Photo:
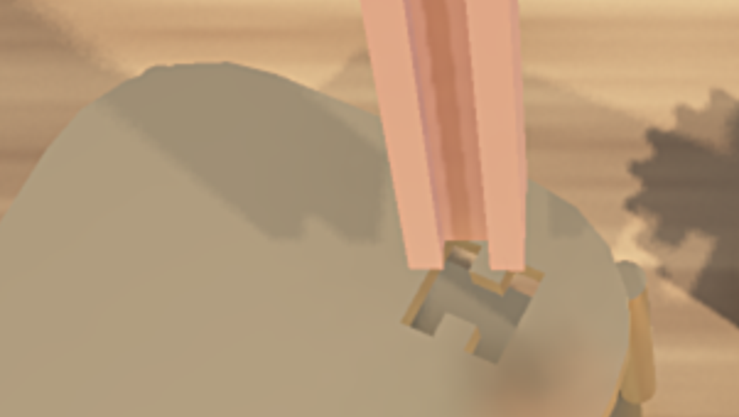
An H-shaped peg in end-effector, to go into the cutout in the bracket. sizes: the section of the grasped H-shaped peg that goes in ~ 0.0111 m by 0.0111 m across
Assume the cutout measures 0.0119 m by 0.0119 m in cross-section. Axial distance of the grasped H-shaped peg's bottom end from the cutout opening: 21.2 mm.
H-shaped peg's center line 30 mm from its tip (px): (448, 39)
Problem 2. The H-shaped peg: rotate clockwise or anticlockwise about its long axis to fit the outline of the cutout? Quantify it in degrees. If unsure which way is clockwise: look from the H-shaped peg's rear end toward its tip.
Clockwise, 26°
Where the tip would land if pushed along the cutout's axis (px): (495, 305)
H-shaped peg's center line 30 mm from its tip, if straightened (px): (419, 57)
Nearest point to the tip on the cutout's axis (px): (444, 211)
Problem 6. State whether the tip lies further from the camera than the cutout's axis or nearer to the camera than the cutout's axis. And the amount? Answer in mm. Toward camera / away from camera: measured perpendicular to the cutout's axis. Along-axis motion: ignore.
Nearer, 1.6 mm
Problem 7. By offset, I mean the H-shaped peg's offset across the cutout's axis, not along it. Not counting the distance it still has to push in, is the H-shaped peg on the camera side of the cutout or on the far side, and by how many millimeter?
On the camera side, 1.6 mm.
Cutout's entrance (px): (473, 297)
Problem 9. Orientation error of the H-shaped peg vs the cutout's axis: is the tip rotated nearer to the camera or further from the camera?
Nearer
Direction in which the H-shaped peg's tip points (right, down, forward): [-0.04, 0.36, 0.93]
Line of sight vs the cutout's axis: 25°
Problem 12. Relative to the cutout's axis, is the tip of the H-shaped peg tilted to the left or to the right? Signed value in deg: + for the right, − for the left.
-5
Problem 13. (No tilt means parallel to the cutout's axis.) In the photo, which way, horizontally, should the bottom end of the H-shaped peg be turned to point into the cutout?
Right
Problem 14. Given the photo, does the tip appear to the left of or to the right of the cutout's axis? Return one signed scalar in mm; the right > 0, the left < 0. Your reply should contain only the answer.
2.1
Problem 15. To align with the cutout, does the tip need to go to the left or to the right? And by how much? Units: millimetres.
Left, 2.1 mm
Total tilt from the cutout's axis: 6°
